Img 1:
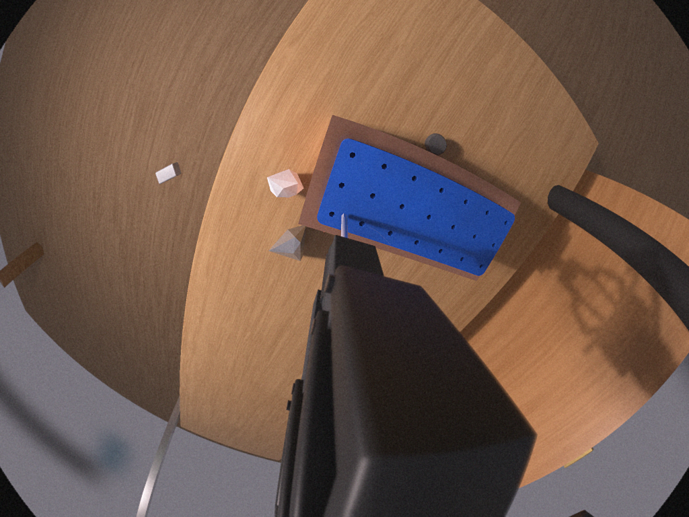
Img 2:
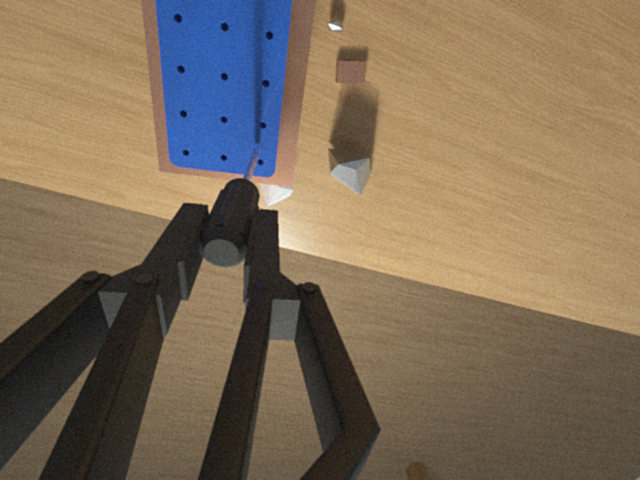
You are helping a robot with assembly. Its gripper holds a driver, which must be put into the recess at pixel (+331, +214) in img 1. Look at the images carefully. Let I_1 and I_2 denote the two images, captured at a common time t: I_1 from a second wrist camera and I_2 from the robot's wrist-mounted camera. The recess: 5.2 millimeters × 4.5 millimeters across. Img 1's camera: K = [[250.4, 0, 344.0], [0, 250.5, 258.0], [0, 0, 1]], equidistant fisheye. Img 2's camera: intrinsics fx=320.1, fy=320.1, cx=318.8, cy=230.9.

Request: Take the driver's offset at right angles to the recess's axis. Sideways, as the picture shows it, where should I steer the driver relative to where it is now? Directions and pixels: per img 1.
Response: Further left
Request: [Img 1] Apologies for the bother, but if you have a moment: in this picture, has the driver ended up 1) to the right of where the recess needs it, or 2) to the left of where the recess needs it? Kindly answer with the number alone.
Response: 1
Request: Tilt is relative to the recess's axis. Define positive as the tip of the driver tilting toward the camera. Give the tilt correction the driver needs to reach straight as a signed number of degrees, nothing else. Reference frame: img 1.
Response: 2
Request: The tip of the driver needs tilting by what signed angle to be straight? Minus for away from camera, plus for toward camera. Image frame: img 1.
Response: +2°
